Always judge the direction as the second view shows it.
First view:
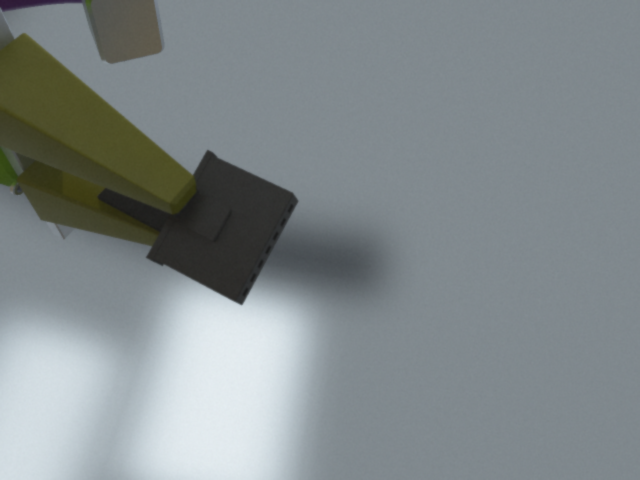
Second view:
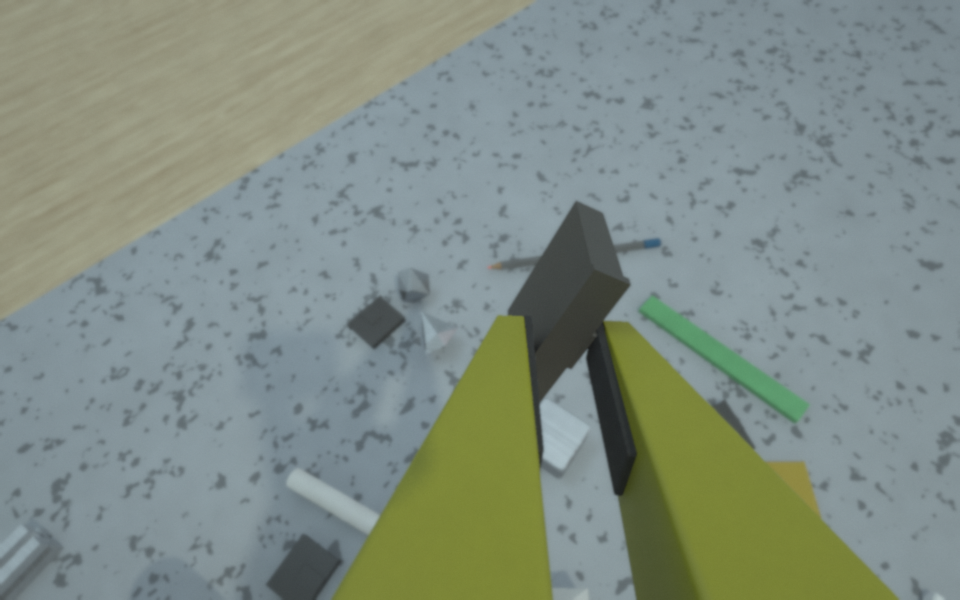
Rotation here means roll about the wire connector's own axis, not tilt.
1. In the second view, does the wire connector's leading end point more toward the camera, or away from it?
Away

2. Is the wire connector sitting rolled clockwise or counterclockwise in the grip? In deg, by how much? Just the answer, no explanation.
22° clockwise

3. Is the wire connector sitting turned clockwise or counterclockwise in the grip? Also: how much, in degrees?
22° clockwise
